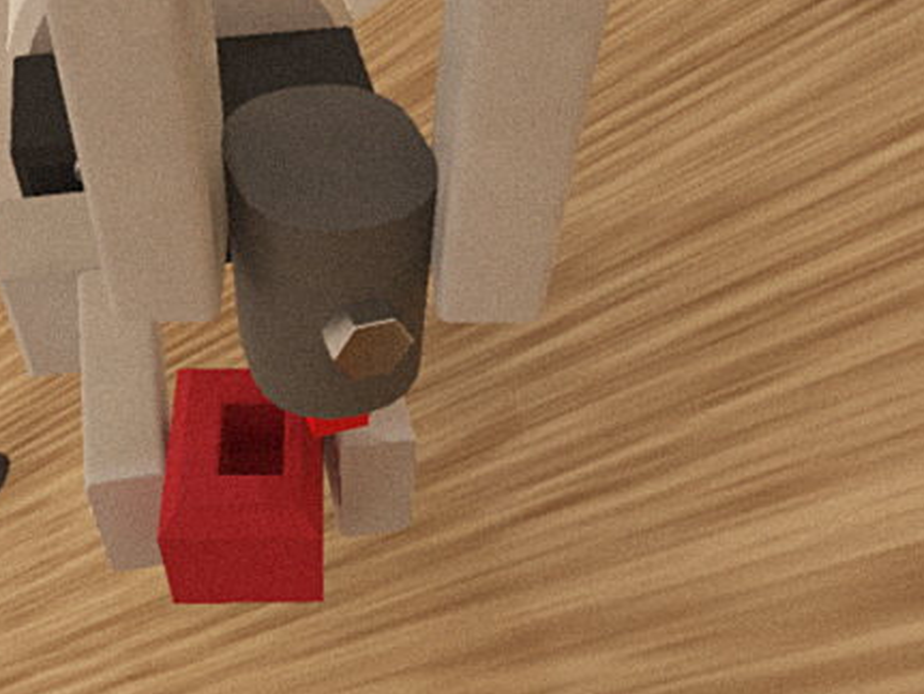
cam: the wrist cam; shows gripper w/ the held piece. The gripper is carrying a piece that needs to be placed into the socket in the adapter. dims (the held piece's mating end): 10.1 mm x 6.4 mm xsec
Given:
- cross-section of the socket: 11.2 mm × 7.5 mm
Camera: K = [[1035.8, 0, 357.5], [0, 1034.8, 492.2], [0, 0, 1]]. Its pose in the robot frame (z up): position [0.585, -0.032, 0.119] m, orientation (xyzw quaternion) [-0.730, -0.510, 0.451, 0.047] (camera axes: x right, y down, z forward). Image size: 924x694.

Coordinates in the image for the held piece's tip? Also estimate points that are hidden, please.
[328, 401]

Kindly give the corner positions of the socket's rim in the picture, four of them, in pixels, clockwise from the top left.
[223, 401], [285, 400], [283, 472], [217, 473]

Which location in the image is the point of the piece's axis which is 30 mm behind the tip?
[328, 180]

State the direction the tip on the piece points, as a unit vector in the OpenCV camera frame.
[-0.02, 0.61, 0.79]

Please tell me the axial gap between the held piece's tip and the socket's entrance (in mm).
4 mm

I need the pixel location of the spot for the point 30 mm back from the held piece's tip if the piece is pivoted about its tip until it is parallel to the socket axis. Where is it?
[322, 181]

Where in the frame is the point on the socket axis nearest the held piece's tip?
[249, 411]

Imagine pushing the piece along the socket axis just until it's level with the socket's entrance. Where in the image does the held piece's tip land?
[329, 426]

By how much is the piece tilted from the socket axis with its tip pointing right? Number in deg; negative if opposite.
-1

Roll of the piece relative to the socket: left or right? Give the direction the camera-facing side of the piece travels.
right

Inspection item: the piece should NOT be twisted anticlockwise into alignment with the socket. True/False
True

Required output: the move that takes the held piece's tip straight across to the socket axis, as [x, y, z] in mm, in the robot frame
[0.9, -7.3, 5.5]

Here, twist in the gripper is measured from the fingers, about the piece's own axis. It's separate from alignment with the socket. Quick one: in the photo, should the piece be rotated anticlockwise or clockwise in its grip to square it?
It should be rotated clockwise in its grip.

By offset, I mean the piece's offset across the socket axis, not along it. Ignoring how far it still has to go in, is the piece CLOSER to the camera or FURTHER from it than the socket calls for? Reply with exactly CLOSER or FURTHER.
FURTHER

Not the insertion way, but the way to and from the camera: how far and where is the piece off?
1 mm too far from the camera

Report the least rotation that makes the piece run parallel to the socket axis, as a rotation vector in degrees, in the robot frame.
[1, 0, 0]

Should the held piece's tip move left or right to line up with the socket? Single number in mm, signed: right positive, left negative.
-9

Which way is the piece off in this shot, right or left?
It's off to the right.

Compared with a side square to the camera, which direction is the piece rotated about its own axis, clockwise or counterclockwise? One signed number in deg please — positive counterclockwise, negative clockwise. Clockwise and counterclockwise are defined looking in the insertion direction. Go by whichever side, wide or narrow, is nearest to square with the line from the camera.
17
